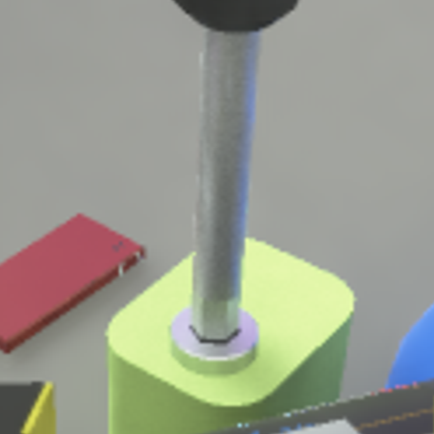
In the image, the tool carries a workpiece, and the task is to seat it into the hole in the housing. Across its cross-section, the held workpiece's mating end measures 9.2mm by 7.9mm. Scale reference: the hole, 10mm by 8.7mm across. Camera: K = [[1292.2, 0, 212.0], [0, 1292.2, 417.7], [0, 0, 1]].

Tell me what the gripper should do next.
It's lined up and straight, so push it straight in.
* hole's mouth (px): (215, 328)
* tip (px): (214, 327)
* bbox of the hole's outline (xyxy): [190, 313, 240, 344]
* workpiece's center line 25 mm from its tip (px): (220, 218)
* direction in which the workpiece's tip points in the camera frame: [-0.05, 0.72, 0.70]
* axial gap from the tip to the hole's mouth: 0.2 mm
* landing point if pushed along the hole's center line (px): (214, 328)
